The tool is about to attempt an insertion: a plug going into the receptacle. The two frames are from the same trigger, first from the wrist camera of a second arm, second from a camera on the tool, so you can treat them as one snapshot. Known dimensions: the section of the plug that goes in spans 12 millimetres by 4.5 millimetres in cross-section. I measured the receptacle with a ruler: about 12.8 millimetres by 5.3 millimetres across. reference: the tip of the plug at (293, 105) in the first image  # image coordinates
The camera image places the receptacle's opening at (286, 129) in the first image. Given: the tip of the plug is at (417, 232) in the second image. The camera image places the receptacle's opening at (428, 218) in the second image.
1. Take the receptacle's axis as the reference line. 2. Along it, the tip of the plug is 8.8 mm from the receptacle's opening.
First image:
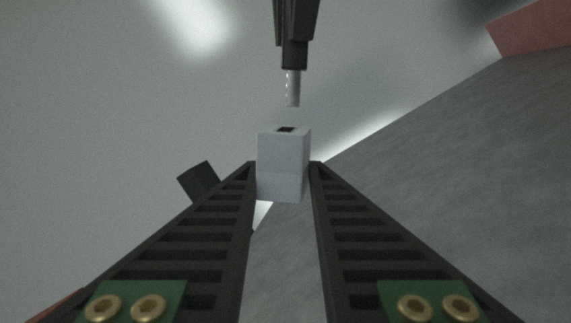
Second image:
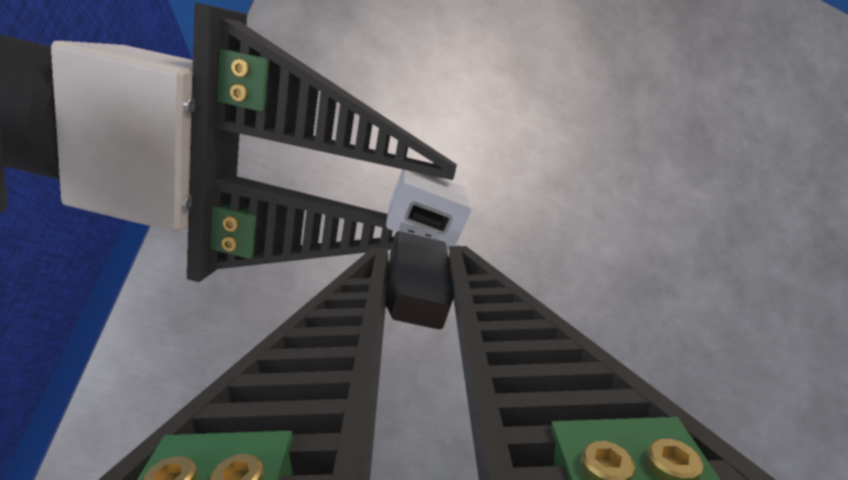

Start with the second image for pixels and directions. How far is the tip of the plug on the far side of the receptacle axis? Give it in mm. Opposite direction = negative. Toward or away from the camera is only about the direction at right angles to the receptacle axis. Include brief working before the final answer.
The second image: tip at (417, 232), receptacle at (428, 218)
The first image: tip at (293, 105), receptacle at (286, 129)
Let g be the gap along the axis, d the offset away from the second image's camera, and s the offset to the right in the second image
s ≈ -3.7 mm
In the second image it looks 4.2 mm out along the axis: 0.35 g + 0.94 d + 0.03 s = 4.2
In the first image it looks 8.3 mm out along the axis: 0.99 g + 0.04 d + 0.14 s = 8.3
Solving: g = 8.9 mm, d = 1.3 mm
Final answer: 1.3
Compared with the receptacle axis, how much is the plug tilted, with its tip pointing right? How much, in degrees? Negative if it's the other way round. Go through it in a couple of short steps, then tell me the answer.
Tip at (417, 232)
30 mm back along its center line: (419, 277)
If it were straight, that would be at (418, 277)
The difference has a component of 0.7 px right
At about 3.98 px/mm, that's 0.7 / 3.98 = 0.2 mm
Its rear end leans asin(0.2 / 30) = 0° that way
Final answer: 0
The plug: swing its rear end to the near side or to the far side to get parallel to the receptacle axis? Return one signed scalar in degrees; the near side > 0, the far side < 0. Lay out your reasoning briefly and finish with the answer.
If it were straight, the plug would be seen about 22° from end-on
It's seen about 22° from end-on
Its rear end leans 22 - 22 = 0°
Final answer: 0
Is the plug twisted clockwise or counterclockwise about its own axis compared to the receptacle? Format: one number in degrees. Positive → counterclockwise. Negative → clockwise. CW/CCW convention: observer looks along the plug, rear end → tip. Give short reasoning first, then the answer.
Across its tip, its midline runs from (398, 228) to (436, 237)
Matched to the receptacle, that would run from (399, 226) to (435, 239)
So it's rolled about 7° counterclockwise
Final answer: 7
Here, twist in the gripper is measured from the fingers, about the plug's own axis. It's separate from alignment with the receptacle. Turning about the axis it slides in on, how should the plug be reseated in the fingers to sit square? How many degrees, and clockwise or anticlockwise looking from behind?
16 degrees anticlockwise
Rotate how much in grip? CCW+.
+16°
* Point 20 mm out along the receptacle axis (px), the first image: (287, 72)
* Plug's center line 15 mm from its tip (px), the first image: (294, 61)
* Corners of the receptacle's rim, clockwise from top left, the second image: (413, 204), (450, 217), (443, 231), (407, 218)
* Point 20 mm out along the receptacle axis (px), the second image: (430, 242)
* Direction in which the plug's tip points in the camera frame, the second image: [-0.03, -0.39, 0.92]
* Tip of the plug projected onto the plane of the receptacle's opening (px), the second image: (417, 222)
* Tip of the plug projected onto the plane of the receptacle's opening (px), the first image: (292, 130)
